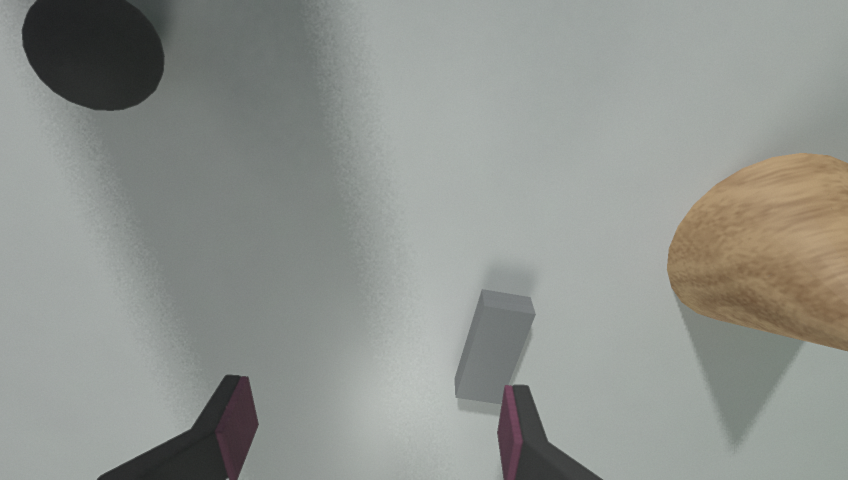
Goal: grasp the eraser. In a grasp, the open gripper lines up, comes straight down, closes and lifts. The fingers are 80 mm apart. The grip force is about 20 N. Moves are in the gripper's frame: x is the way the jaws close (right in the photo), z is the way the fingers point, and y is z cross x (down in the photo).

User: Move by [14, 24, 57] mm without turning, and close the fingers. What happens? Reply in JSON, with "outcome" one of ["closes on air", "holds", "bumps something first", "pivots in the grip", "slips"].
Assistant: {"outcome": "bumps something first"}

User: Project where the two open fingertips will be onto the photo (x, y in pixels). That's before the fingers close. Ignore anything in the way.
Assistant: [334, 340] and [509, 346]

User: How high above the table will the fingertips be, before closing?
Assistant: 5 mm
